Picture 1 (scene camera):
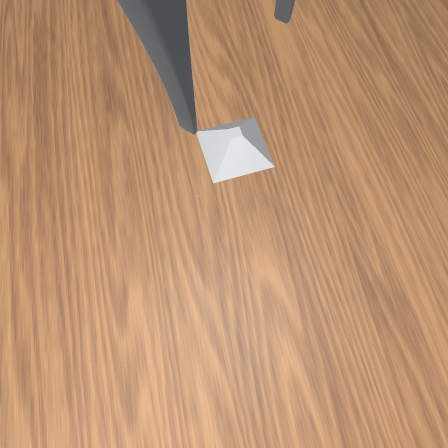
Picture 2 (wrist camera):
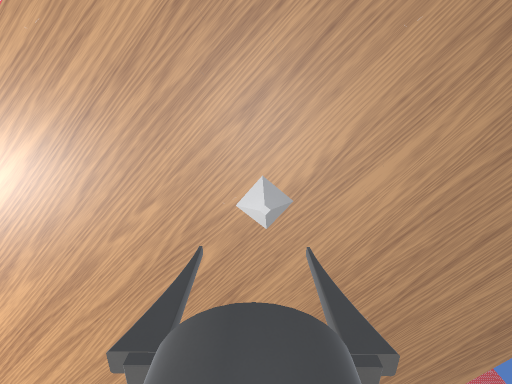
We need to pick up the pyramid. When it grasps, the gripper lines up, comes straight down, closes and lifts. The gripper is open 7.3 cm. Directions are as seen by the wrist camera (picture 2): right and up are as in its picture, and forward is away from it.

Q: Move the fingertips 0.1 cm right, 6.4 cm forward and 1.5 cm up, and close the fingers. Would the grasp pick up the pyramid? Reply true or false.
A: false

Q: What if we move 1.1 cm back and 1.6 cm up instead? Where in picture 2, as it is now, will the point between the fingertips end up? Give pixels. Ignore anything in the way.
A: (254, 229)

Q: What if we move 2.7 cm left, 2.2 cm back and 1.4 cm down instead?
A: (210, 280)

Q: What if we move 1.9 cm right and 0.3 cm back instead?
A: (282, 251)

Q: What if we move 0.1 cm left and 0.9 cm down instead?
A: (253, 262)
